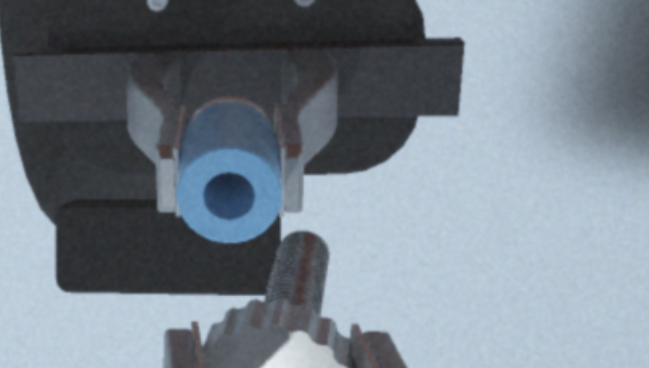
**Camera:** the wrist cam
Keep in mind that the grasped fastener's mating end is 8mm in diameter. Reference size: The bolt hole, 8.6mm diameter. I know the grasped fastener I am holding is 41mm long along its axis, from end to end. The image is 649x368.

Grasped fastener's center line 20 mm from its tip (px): (290, 312)
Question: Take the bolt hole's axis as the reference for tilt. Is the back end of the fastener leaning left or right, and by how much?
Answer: Left, 9°
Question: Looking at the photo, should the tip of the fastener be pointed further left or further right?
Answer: It should be pointed further left.
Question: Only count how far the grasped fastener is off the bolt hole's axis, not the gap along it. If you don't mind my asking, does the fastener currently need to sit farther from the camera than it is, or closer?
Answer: closer
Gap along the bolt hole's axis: 11 mm
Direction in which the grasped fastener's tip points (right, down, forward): [0.30, -0.34, 0.89]
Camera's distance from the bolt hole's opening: 15.8 cm
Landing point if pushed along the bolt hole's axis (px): (299, 222)
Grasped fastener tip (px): (303, 252)
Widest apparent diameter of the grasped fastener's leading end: 51 px
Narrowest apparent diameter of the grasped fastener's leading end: 45 px
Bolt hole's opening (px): (228, 196)
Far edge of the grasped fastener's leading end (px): (304, 275)
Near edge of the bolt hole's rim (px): (226, 172)
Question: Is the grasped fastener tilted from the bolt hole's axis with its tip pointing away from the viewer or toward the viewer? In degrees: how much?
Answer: 2° away
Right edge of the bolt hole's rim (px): (255, 194)
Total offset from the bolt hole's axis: 12 mm
